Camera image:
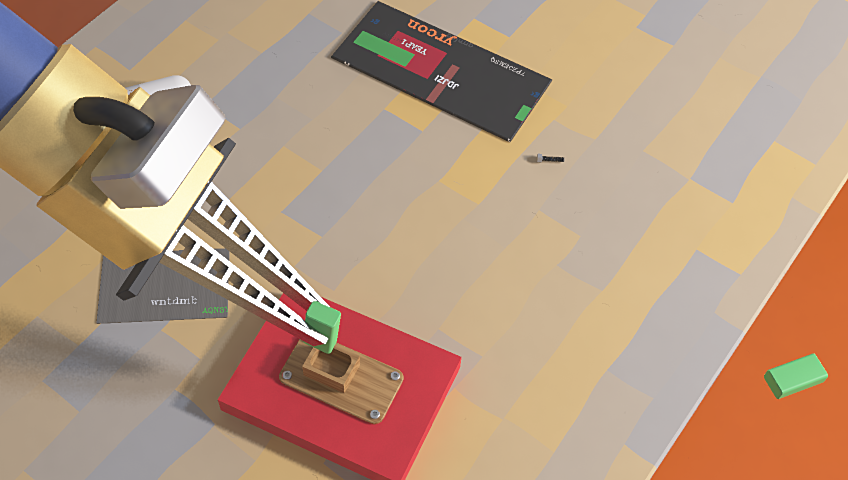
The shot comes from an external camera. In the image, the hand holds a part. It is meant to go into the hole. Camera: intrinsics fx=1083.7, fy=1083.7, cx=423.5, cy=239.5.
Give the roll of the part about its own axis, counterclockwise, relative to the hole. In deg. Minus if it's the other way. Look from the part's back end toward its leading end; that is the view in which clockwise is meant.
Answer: 1.9

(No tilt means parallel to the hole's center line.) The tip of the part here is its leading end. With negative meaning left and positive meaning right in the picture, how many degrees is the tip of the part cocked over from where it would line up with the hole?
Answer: -6.0°

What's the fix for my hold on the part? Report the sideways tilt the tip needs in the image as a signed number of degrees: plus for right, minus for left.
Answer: 6.0°

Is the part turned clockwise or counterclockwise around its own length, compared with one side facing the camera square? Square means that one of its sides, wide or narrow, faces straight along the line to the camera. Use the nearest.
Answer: Clockwise

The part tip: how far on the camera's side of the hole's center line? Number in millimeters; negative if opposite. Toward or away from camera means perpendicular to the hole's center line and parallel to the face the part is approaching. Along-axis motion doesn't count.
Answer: 0.5
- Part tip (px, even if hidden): [319, 341]
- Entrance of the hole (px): [331, 361]
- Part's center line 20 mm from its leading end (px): [321, 325]
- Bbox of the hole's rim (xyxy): [307, 342, 354, 379]
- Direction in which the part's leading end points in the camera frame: [-0.14, 0.52, 0.84]
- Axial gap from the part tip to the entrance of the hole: 29.7 mm
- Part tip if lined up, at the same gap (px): [329, 339]
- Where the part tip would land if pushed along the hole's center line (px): [322, 362]
